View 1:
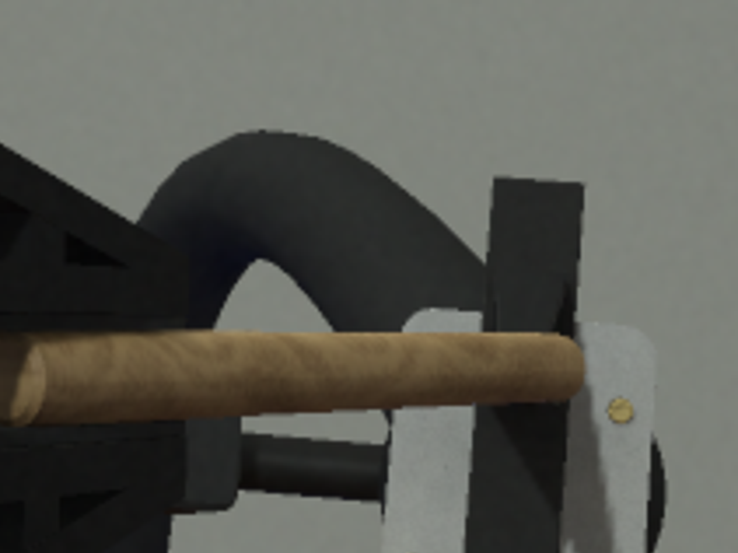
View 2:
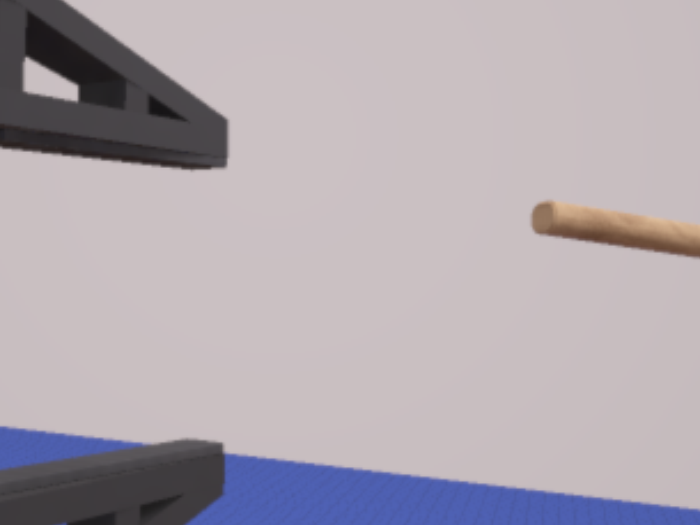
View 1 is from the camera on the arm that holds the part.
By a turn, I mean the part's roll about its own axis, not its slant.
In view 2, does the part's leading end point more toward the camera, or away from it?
toward

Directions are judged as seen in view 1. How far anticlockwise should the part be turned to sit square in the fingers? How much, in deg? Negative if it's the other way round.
4

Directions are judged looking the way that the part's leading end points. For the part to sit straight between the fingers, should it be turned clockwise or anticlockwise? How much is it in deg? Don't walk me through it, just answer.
4 degrees anticlockwise
